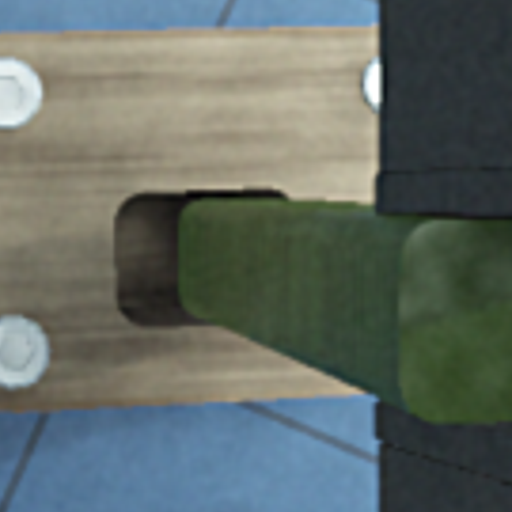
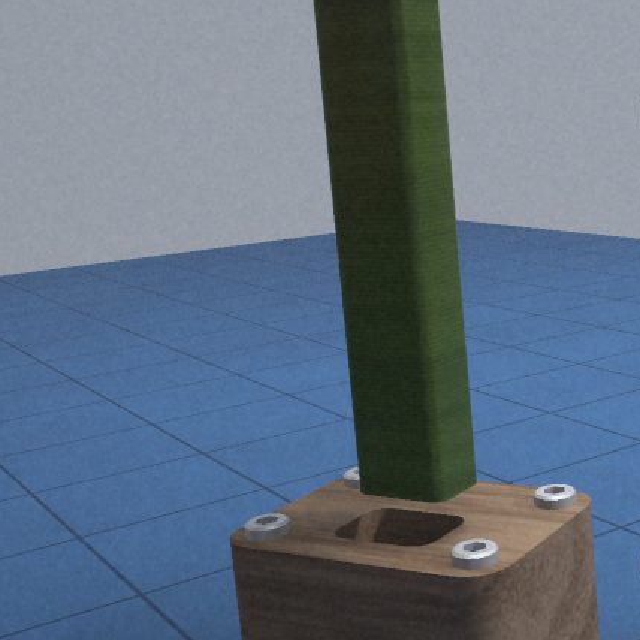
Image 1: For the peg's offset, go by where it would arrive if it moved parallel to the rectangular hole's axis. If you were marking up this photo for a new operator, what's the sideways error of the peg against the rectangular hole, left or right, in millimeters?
Right, 4.0 mm
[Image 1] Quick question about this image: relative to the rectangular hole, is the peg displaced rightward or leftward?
It's displaced rightward.
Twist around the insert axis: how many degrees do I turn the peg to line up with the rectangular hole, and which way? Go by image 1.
2°, counterclockwise
